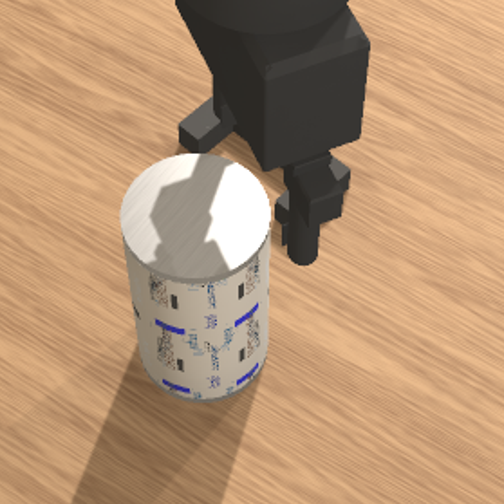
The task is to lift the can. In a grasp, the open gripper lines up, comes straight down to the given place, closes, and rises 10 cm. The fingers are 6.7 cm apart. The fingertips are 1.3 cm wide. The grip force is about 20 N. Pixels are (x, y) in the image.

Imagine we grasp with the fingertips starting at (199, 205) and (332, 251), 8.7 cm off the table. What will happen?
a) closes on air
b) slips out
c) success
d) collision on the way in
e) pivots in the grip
d
